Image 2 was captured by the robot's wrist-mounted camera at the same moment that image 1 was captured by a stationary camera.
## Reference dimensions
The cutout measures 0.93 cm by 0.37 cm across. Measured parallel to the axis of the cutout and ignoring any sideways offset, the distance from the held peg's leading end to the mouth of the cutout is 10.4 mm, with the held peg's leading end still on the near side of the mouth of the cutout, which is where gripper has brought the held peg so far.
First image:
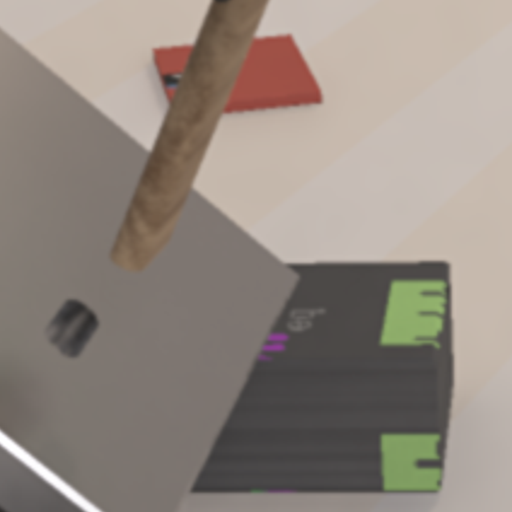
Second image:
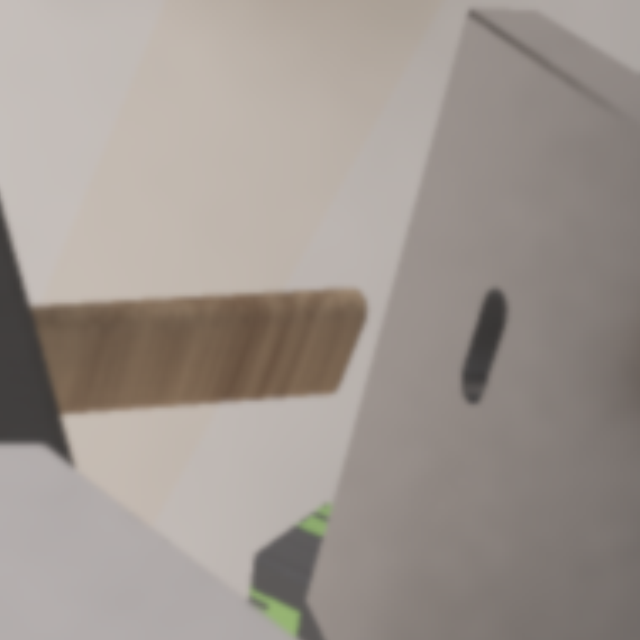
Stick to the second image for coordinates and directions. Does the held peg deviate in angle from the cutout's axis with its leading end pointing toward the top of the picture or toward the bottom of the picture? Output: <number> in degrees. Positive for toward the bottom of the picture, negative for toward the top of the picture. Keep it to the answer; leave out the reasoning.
-5
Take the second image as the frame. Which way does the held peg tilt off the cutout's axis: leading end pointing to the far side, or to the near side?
far side
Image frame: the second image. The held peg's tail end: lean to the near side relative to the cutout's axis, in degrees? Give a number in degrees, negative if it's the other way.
15
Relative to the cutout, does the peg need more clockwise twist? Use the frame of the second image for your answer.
No.
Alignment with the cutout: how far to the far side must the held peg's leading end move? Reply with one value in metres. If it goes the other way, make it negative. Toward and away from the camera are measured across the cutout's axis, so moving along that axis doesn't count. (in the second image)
0.000
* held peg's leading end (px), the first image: (139, 247)
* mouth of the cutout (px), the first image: (72, 328)
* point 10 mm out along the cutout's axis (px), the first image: (138, 250)
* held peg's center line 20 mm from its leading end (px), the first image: (221, 47)
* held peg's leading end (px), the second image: (340, 341)
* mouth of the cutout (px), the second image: (483, 346)
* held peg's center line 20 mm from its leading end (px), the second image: (91, 358)
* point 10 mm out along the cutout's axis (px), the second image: (344, 342)
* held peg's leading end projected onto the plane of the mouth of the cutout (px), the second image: (484, 346)
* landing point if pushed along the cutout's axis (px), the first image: (70, 327)
